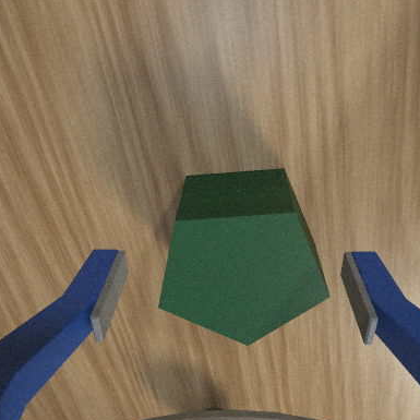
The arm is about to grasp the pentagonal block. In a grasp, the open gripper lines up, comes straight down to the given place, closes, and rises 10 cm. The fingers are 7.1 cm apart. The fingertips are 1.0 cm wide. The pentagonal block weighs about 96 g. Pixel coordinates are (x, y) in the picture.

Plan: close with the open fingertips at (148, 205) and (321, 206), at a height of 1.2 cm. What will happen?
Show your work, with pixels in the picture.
Way in: clear.
The fingers overlap it by 2.4 cm from their tips.
Width at the pads: 5.1 cm
Once gripped, the pads press on it about 20° from head-on.
Weight: about 96 g
Center of mass: (240, 252), 1.9 cm horizontally from the middle of where it's gripped
The pads can hold that.
Answer: It's held firmly, and lifts cleanly.
